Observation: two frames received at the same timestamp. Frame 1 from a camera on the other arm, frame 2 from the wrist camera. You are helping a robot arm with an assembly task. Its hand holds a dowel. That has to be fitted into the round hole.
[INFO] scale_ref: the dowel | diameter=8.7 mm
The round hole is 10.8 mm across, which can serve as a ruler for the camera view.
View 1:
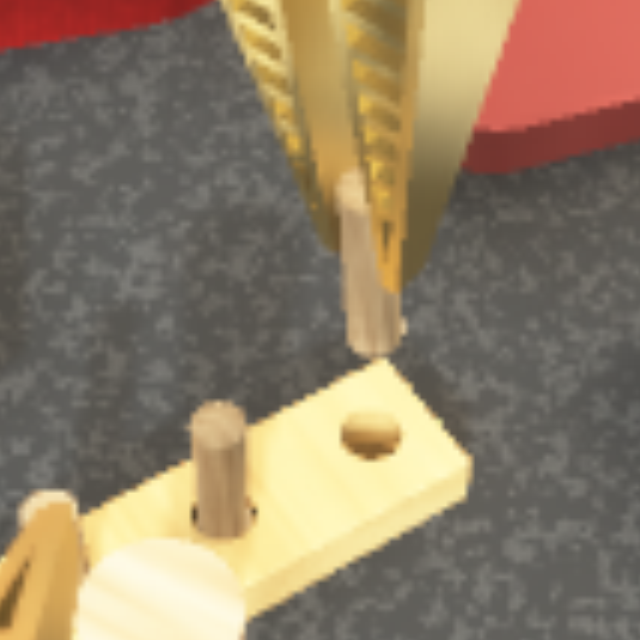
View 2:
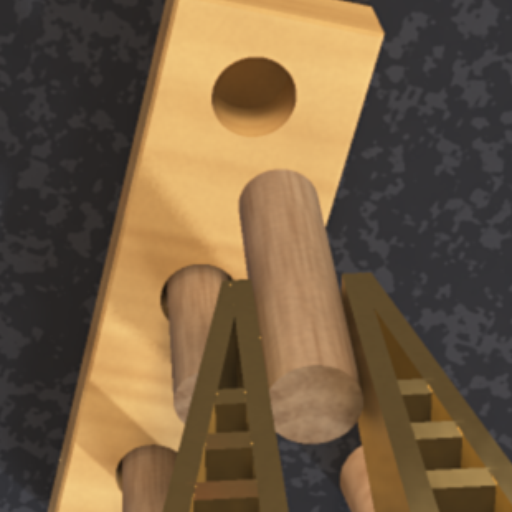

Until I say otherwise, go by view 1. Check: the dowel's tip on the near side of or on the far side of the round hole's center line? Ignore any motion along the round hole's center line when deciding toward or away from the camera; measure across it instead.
Near side

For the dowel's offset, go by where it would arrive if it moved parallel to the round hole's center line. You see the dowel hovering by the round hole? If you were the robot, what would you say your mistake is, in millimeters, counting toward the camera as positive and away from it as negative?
+1.1 mm

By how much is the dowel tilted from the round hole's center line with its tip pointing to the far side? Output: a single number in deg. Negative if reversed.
4

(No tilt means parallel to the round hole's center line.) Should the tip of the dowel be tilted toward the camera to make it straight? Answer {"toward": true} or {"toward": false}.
{"toward": true}

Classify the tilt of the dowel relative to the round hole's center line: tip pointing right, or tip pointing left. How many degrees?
Right, 3°

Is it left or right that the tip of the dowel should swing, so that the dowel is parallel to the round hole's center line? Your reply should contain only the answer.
Left

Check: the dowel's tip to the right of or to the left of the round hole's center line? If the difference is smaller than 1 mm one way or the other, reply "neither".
neither
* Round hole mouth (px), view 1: (371, 433)
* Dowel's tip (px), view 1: (374, 333)
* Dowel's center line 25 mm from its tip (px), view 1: (371, 236)
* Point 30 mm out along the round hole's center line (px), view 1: (378, 326)
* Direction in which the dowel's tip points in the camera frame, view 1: [0.06, 0.49, 0.87]
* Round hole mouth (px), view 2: (254, 97)
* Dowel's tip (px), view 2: (278, 204)
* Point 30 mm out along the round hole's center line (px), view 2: (275, 196)
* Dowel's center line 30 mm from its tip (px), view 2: (307, 365)
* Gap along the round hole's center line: 29.5 mm
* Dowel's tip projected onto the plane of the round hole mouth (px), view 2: (256, 106)
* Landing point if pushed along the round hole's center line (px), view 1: (367, 439)

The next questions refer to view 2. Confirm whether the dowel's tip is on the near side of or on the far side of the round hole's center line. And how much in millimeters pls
Far side, 1.2 mm

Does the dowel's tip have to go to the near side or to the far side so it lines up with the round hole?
Near side
